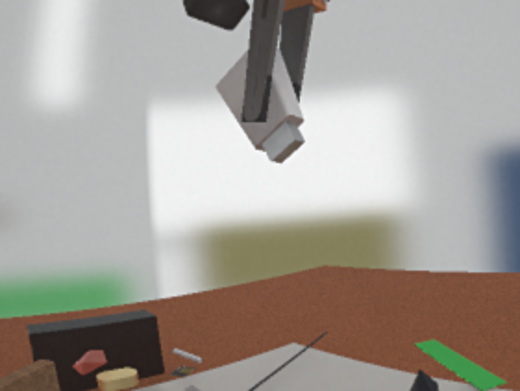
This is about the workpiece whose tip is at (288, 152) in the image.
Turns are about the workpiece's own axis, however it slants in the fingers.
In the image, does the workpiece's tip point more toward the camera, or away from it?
toward

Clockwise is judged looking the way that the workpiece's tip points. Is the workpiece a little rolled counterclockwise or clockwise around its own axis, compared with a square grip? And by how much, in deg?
counterclockwise, 5°
